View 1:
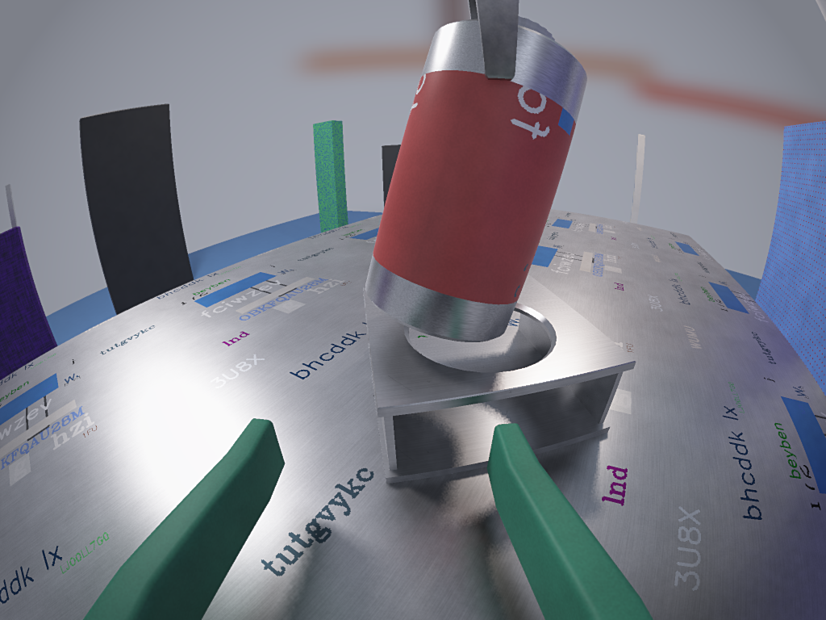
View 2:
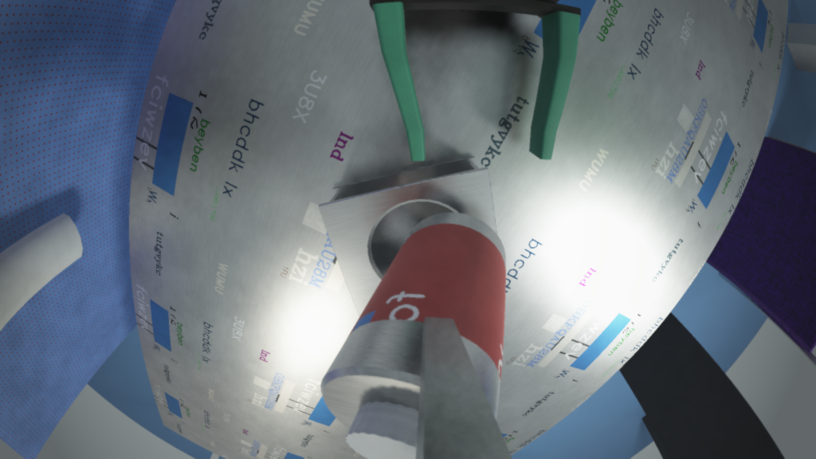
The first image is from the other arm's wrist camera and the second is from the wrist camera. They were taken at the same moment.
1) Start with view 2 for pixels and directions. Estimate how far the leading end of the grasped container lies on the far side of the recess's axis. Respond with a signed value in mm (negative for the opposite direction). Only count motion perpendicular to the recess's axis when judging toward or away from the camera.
4.6
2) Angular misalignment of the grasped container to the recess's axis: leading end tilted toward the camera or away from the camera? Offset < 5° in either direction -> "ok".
ok
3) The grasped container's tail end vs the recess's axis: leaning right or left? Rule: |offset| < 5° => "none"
left
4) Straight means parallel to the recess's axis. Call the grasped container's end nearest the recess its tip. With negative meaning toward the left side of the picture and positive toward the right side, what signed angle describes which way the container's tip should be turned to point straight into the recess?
-17°
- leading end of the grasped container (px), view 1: (435, 306)
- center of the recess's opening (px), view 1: (480, 326)
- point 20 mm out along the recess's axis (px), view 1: (484, 284)
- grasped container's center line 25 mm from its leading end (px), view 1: (453, 251)
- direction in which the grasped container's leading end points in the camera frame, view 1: [-0.26, 0.89, 0.37]
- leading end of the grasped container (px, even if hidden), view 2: (454, 258)
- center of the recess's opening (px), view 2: (421, 250)
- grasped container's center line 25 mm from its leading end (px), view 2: (447, 282)
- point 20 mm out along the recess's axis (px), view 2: (422, 266)
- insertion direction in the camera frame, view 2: [0.00, -0.40, 0.92]
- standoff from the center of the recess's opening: 9.4 mm
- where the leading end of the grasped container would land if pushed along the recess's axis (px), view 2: (452, 251)
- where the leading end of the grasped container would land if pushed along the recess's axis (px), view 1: (435, 325)
